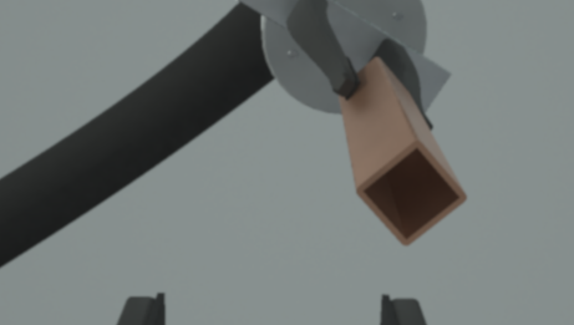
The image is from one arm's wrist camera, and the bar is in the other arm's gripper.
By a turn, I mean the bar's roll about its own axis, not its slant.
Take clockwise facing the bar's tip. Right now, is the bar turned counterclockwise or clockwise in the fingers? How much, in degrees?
18° clockwise
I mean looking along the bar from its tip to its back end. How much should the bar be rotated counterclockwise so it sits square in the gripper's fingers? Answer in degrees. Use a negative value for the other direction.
18
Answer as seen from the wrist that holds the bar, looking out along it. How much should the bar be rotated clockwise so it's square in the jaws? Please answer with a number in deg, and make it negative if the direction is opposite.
18
